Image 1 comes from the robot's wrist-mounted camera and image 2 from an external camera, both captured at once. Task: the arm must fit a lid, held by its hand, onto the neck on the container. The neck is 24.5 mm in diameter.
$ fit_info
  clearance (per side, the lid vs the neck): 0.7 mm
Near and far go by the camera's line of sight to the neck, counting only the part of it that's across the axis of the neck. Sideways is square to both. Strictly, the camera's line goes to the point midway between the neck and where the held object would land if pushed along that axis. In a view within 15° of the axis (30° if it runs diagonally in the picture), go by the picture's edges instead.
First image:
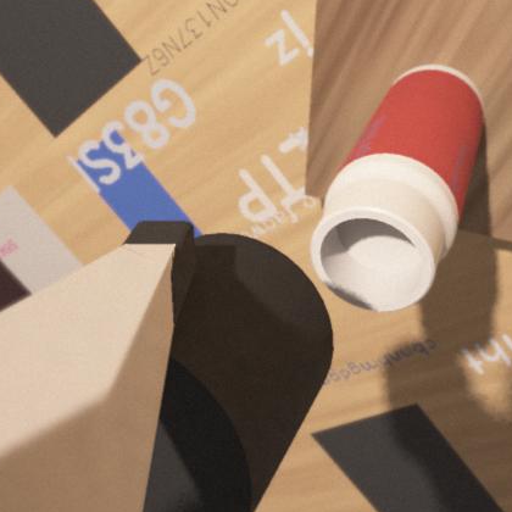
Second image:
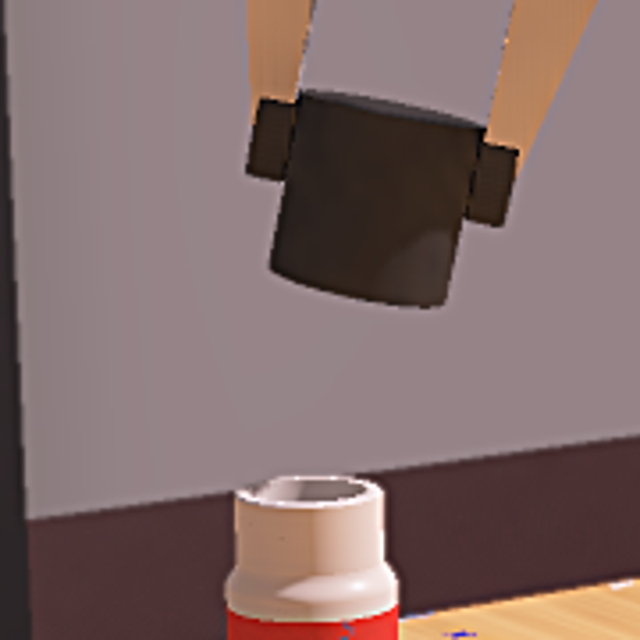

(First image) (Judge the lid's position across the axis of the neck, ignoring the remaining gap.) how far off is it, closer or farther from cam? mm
closer, 2.5 mm
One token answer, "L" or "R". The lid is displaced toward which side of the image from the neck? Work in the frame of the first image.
L
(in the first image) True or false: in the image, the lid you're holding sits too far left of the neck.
True
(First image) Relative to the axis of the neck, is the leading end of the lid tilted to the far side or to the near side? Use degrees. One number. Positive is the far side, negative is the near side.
13
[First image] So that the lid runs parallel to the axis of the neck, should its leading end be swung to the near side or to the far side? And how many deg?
13° to the near side
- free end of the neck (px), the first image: [369, 262]
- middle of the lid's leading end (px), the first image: [236, 328]
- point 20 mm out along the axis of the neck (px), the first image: [341, 330]
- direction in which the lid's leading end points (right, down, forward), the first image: [0.33, -0.27, 0.90]
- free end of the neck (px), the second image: [307, 490]
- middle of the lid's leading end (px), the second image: [356, 285]
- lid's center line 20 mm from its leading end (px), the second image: [379, 170]
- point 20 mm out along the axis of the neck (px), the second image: [303, 371]
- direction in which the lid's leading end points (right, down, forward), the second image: [-0.18, 0.98, 0.12]
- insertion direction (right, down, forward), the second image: [0.04, 1.00, 0.07]
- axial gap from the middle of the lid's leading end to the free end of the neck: 32.6 mm
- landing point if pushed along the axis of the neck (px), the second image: [362, 475]
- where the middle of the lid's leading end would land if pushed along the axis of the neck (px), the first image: [305, 217]
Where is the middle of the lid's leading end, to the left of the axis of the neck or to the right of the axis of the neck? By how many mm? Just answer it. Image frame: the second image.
9.3 mm right
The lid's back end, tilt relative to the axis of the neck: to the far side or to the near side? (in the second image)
near side
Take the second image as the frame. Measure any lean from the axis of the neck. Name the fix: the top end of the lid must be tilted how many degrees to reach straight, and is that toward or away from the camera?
2 degrees away from the camera
